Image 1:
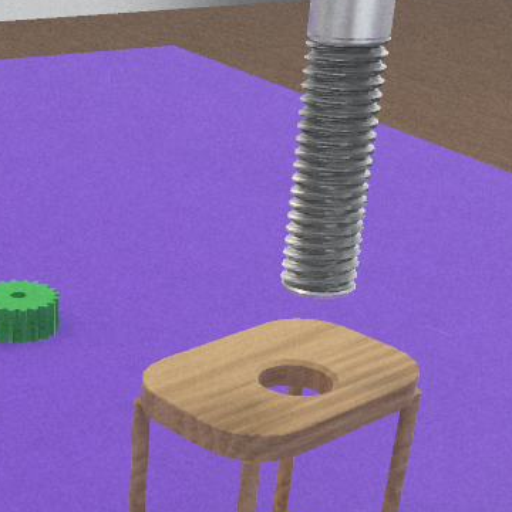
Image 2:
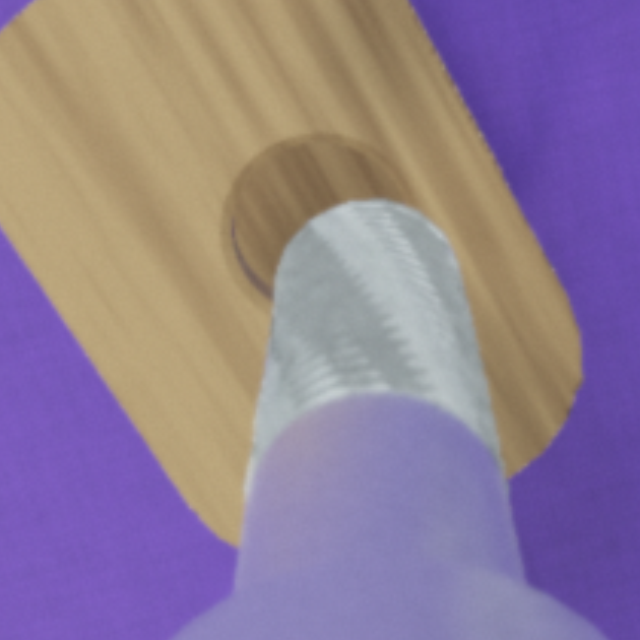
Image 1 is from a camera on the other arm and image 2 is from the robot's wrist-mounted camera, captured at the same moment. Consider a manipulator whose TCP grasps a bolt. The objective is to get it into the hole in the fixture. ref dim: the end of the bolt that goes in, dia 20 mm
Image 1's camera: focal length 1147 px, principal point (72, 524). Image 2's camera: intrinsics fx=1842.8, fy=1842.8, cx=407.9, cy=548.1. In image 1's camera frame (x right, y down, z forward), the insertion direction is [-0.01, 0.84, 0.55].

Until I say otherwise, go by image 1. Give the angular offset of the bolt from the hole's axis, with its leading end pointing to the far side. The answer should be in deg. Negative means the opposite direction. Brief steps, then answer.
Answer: If it were straight, the bolt would be seen about 69° from end-on
It's seen about 71° from end-on
Its back end leans 71 - 69 = 2° to the far side, so its leading end points to the near side
Final answer: -2
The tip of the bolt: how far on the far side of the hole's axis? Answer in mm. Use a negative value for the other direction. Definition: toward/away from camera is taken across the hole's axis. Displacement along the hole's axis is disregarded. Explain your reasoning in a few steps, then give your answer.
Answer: Image 1: leading end at (317, 287), hole at (295, 376)
Image 2: leading end at (369, 290), hole at (320, 233)
Let g be the gap along the axis, d the offset away from image 1's camera, and s the offset to the right in image 1
s ≈ 2.5 mm
In image 1 it looks 24.2 mm out along the axis: 0.9 g + 0.43 d = 24.2
In image 2 it looks 4.6 mm across the axis (right is positive): -0.9 d + 0.43 s = 4.6
Solving: g = 28.8 mm, d = -3.9 mm
Final answer: -3.9
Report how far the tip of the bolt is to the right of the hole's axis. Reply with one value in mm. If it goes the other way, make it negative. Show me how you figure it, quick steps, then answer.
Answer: Leading end at (317, 287), hole at (295, 376)
Gap along the axis ≈ 28.6 mm
Pushed straight in, it lands at (304, 383)
Its miss has a component of 9.2 px right
Scale that way ≈ 3.61 px/mm
Offset = 9.2 / 3.61 = 2.5 mm
Final answer: 2.5
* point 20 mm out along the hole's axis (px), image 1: (304, 310)
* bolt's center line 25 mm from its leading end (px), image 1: (328, 192)
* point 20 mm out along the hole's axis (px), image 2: (324, 277)
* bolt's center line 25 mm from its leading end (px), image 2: (372, 362)
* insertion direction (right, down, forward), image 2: [-0.06, -0.40, 0.91]
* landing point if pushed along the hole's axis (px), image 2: (358, 225)
